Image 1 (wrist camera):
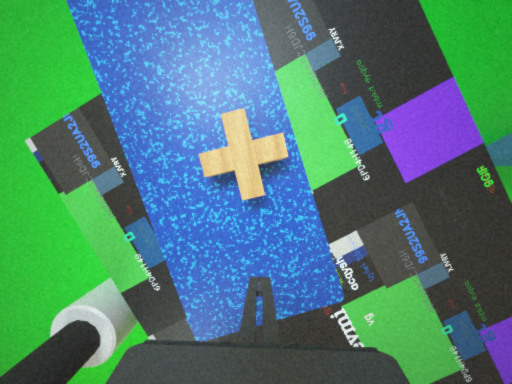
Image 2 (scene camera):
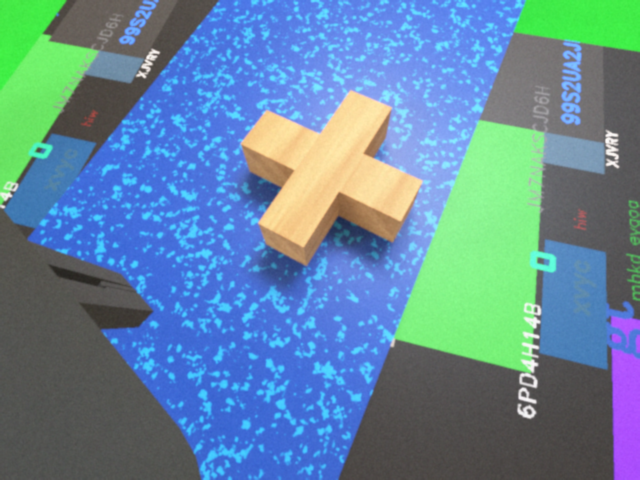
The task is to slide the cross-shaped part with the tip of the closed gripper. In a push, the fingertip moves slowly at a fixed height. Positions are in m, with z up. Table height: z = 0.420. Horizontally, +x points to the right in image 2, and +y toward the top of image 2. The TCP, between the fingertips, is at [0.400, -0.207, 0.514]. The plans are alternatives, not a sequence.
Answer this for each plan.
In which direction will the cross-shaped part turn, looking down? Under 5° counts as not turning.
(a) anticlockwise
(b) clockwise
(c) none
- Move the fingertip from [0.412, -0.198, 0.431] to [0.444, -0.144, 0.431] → c
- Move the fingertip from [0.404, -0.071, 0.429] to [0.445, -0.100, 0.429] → c
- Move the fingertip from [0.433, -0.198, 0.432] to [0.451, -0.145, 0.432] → c
